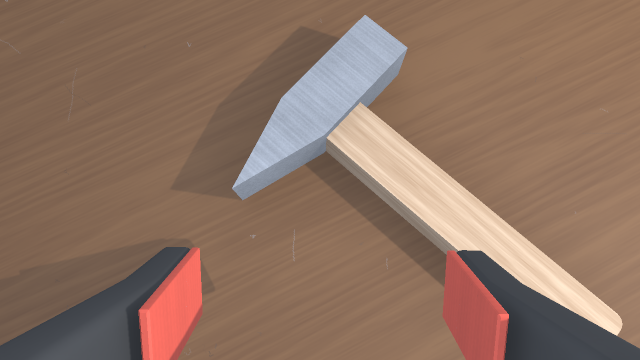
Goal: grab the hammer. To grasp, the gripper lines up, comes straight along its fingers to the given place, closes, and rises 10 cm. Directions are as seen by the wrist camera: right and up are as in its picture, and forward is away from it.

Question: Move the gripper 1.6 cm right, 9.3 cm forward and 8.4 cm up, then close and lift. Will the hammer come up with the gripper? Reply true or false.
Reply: true

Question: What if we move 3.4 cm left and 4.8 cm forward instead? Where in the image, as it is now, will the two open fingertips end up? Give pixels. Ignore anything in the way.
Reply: (151, 254) and (329, 256)

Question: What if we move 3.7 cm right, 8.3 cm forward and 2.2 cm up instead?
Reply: (321, 198) and (470, 199)

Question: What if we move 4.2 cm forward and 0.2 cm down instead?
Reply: (230, 262) and (414, 264)

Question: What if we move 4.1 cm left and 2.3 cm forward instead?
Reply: (105, 265) and (311, 268)

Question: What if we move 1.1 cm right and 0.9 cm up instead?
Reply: (238, 250) and (480, 253)

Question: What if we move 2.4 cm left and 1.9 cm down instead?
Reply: (122, 343) and (365, 346)

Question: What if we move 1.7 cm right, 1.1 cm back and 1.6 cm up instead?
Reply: (250, 234) and (514, 237)
